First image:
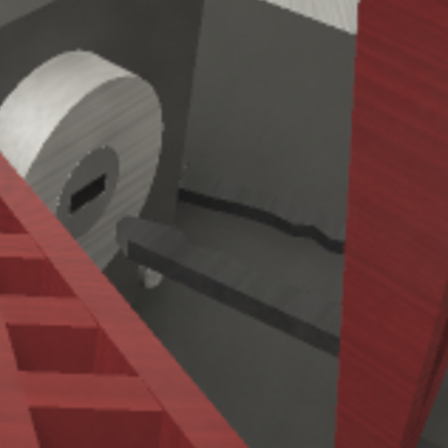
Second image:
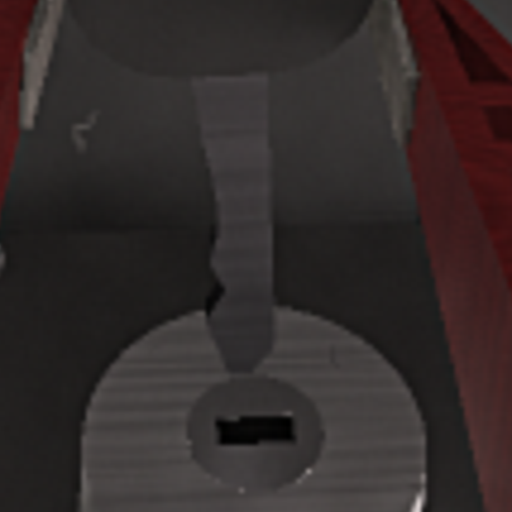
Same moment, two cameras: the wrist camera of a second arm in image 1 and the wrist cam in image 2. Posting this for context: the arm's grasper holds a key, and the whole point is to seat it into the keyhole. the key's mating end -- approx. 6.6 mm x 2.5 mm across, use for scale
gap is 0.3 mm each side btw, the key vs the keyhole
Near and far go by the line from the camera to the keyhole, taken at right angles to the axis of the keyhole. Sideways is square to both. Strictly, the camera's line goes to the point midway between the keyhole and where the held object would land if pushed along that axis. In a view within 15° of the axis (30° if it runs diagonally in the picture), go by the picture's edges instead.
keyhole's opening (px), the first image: (87,193)
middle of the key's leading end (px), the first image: (120,227)
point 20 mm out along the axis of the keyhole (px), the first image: (226,277)
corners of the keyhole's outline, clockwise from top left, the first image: (70,194), (106,171), (104,191), (68,215)
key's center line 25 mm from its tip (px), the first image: (313,315)
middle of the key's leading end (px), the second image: (240,362)
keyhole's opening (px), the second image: (255,430)
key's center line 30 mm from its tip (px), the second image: (228,87)
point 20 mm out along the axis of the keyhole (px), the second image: (269,238)
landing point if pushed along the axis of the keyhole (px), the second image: (237,402)
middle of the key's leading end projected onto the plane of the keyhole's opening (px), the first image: (92,210)
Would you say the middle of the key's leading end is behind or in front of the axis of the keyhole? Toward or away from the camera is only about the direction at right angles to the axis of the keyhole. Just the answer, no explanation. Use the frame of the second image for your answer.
behind
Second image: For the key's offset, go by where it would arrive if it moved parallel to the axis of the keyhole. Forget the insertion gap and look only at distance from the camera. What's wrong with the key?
Too far from the camera.
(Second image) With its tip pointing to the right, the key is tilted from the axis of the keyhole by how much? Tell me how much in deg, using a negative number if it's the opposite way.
5
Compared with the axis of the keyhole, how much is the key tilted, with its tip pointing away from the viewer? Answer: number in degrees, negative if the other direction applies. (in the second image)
5
